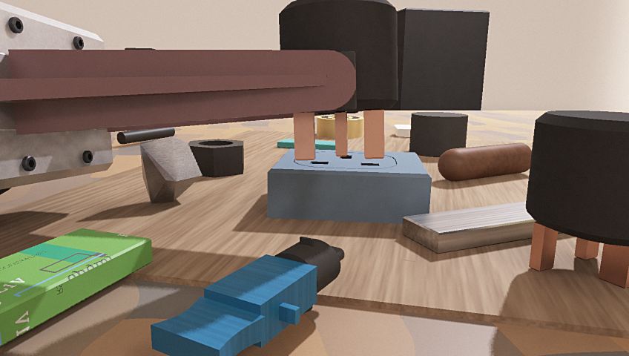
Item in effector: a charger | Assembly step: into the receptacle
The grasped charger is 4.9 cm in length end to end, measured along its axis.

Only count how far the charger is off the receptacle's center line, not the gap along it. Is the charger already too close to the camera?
Yes

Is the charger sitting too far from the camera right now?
No

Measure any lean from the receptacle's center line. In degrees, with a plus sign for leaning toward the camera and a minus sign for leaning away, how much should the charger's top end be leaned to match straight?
+6°

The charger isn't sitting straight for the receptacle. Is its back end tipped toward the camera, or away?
Away

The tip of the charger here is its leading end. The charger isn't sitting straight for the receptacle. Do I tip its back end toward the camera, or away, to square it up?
Toward

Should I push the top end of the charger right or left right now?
Right

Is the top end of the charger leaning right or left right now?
Left

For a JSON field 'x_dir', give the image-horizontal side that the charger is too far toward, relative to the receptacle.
left
